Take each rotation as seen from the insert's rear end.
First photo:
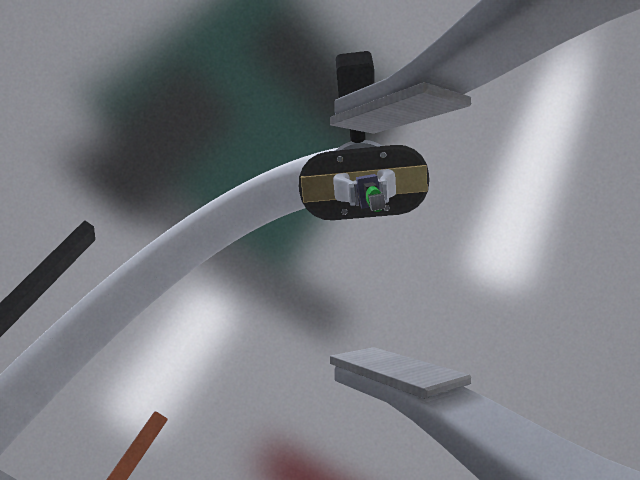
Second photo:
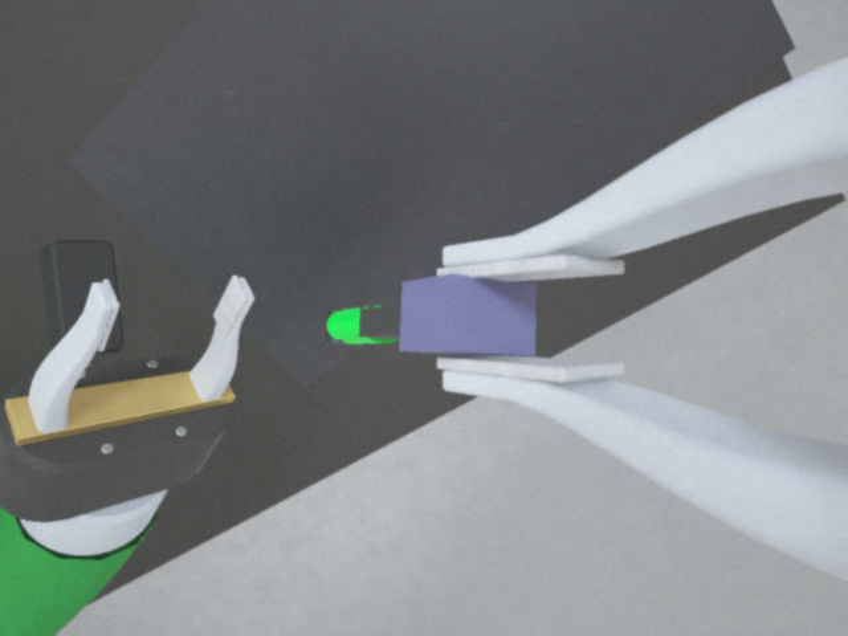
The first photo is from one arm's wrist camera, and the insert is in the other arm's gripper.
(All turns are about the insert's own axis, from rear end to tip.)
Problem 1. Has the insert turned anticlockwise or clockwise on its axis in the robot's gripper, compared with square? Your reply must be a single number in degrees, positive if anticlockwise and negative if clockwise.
-4

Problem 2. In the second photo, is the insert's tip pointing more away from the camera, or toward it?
away
